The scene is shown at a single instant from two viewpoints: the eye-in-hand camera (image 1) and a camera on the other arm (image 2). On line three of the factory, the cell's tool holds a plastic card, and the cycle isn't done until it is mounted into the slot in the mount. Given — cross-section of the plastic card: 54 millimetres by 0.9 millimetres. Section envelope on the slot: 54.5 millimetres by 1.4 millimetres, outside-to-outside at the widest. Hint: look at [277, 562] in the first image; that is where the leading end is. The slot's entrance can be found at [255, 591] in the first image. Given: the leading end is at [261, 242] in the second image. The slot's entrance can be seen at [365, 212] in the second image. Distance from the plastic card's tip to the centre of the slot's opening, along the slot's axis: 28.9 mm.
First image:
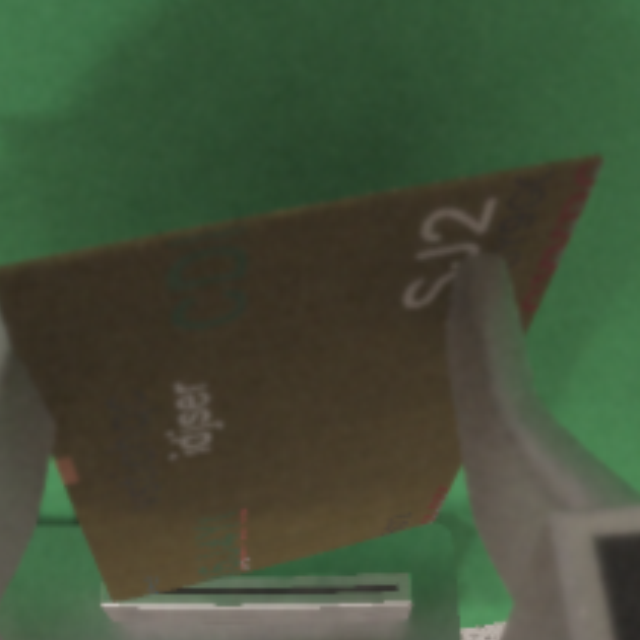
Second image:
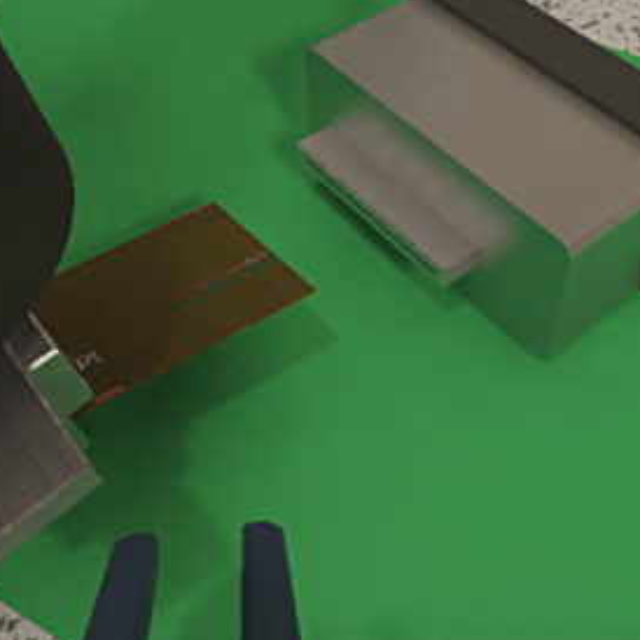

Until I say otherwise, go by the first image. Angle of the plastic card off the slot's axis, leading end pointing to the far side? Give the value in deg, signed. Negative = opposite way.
1
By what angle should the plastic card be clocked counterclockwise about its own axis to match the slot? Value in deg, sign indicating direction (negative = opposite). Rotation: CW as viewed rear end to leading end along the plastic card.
-16
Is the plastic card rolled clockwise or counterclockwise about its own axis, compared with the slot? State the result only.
Counterclockwise
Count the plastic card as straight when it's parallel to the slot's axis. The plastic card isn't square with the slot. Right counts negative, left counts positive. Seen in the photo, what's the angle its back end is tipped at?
-5°
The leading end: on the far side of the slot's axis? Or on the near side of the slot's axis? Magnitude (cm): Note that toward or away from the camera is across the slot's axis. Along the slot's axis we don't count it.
Near side, 0.49 cm
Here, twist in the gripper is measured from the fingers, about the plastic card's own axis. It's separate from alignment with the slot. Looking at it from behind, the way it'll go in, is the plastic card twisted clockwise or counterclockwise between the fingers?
counterclockwise
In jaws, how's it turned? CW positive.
-16°
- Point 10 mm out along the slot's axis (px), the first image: [251, 575]
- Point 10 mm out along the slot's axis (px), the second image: [335, 230]
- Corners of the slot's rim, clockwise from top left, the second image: [304, 157], [433, 270], [433, 273], [305, 160]
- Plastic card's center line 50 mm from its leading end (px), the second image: [71, 335]
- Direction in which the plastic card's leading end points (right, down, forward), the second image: [0.83, -0.43, 0.37]
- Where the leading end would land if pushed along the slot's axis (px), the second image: [352, 190]
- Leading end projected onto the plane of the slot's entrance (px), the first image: [283, 611]
